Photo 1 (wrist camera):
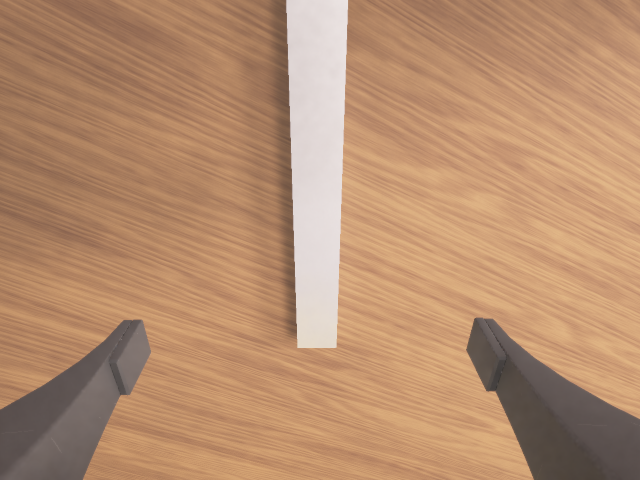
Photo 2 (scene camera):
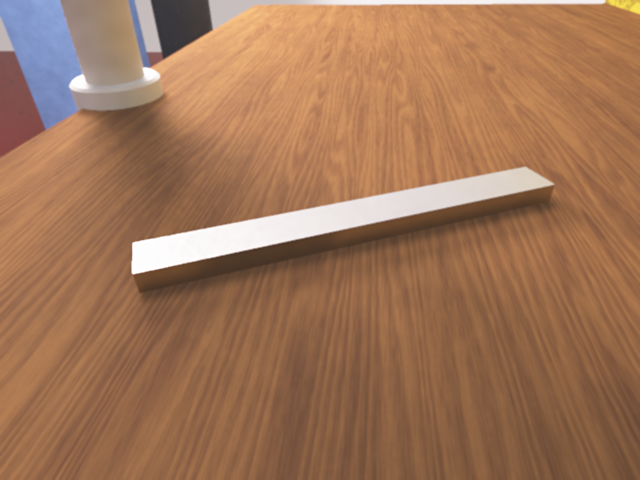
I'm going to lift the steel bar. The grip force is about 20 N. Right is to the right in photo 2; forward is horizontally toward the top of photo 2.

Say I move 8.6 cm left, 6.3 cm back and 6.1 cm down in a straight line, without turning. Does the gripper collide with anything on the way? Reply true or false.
false
